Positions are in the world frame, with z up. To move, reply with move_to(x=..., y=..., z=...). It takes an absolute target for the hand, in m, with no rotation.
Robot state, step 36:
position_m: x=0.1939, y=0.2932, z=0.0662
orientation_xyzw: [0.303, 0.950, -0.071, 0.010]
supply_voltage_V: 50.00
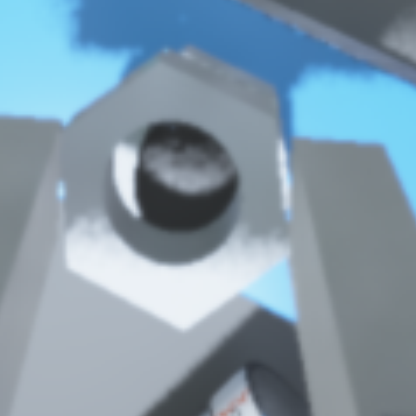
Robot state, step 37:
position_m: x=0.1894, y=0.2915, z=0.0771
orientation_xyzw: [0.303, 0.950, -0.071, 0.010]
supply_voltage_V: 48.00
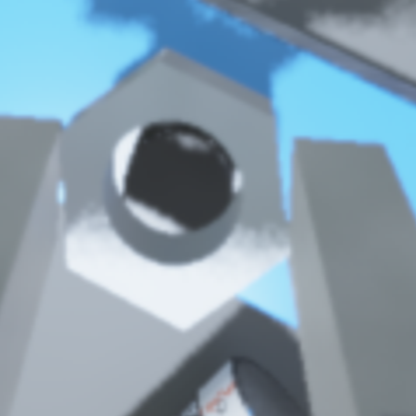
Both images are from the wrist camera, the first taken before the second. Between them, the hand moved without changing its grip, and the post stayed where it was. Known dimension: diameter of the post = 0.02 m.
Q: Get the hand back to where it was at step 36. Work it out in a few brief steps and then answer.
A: Now at x=0.1894, y=0.2915, z=0.0771
Move by x=0.0045, y=0.0017, z=-0.0109
x: 0.1894 + 0.0045 = 0.1939
y: 0.2915 + 0.0017 = 0.2932
z: 0.0771 - 0.0109 = 0.0662
Final answer: move_to(x=0.1939, y=0.2932, z=0.0662)
